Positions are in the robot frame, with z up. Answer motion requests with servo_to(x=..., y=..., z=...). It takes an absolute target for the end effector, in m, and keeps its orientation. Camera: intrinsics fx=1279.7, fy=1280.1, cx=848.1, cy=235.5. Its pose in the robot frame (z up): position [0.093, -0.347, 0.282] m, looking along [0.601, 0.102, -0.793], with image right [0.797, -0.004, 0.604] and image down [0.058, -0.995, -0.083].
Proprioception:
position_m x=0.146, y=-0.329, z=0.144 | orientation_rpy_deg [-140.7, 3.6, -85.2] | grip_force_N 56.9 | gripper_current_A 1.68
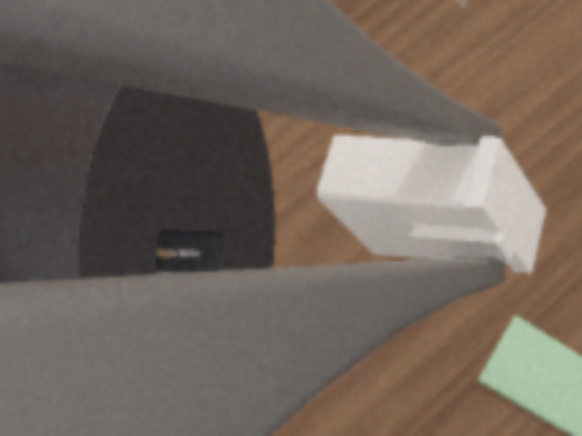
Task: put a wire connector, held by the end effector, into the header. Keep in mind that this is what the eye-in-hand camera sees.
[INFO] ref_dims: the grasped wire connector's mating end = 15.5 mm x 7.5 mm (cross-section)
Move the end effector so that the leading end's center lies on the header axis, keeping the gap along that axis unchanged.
servo_to(x=0.147, y=-0.337, z=0.141)

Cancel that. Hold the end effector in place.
servo_to(x=0.146, y=-0.329, z=0.144)
